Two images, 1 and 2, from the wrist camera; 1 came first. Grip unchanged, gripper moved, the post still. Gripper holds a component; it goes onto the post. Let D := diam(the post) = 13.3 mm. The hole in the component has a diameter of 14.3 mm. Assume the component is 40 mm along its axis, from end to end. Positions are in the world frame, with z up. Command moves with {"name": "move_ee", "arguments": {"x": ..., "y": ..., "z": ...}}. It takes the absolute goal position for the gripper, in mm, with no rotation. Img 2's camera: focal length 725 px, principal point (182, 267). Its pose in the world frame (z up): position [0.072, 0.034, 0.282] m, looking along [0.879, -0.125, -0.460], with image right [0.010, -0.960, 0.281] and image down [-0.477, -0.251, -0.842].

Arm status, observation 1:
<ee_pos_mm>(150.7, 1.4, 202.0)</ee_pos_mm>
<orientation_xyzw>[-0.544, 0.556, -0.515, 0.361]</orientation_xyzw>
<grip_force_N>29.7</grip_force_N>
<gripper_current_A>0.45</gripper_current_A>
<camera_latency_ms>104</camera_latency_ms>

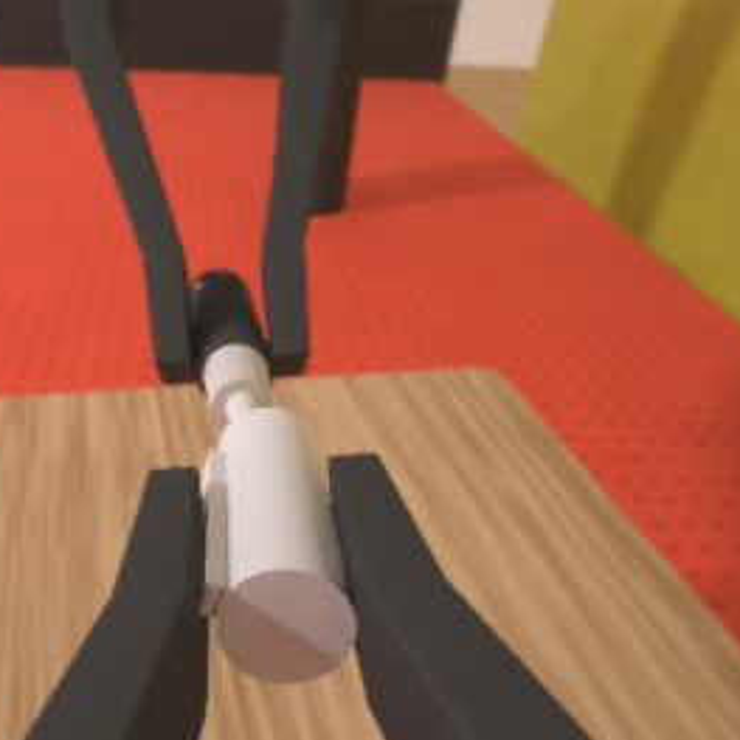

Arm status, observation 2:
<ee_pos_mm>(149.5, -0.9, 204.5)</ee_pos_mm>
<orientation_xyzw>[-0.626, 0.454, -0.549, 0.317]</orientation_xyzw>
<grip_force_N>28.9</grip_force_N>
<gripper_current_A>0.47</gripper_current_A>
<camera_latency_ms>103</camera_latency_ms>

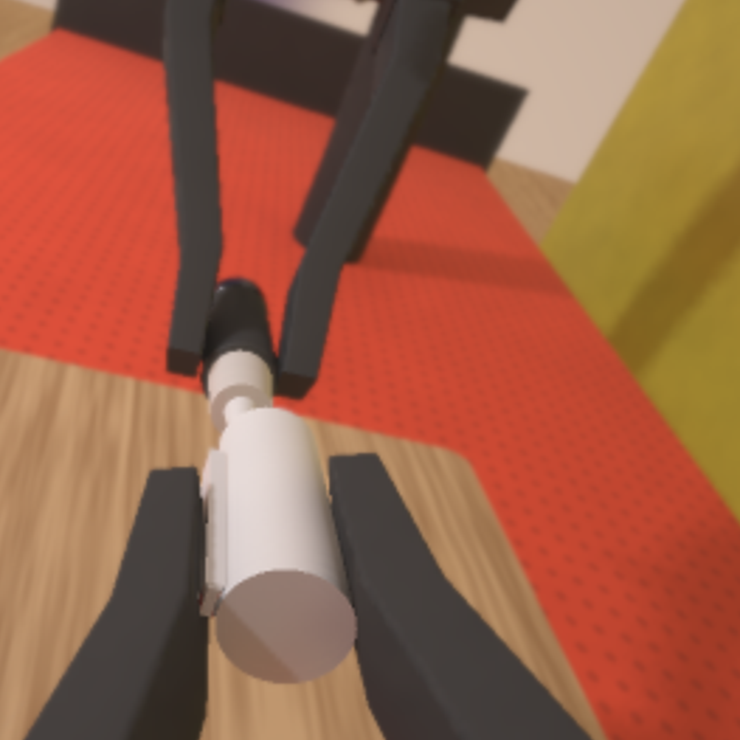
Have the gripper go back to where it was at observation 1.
{"name": "move_ee", "arguments": {"x": 150.7, "y": 1.4, "z": 202.0}}

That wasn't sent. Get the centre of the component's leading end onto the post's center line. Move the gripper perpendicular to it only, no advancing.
{"name": "move_ee", "arguments": {"x": 149.6, "y": 3.0, "z": 203.2}}
